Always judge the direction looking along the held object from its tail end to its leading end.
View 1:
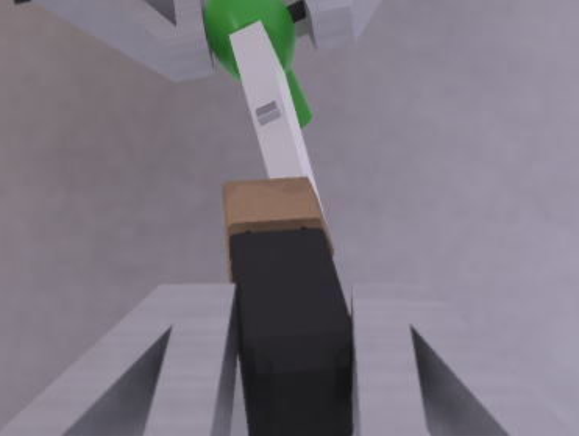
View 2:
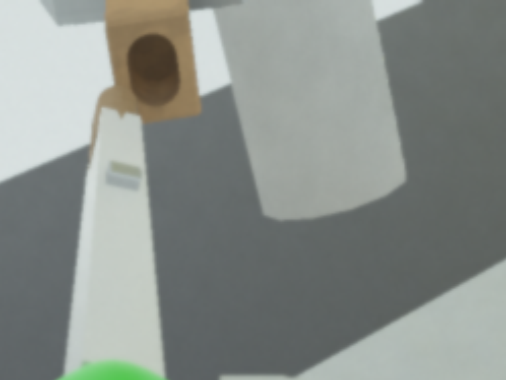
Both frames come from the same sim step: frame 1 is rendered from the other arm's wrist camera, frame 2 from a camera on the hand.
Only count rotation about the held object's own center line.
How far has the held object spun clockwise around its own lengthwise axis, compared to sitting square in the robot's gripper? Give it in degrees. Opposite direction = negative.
+13
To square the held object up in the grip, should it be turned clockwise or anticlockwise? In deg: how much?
Anticlockwise, 13°
